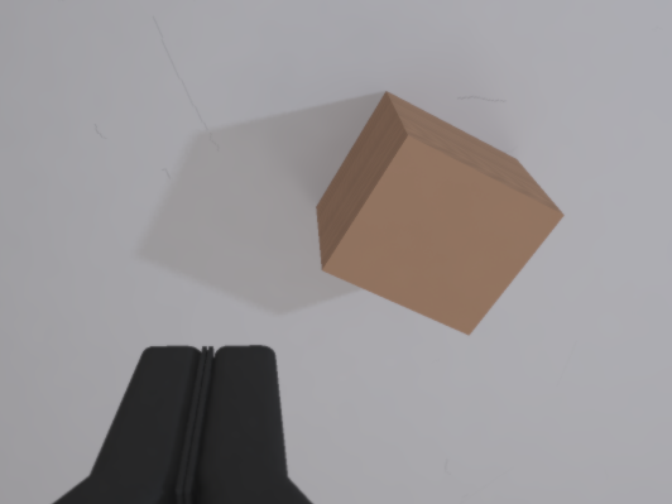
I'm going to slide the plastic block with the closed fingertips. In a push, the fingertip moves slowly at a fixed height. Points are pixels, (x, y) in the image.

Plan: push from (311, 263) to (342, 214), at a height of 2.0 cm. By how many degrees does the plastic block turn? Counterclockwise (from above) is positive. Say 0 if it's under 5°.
-18
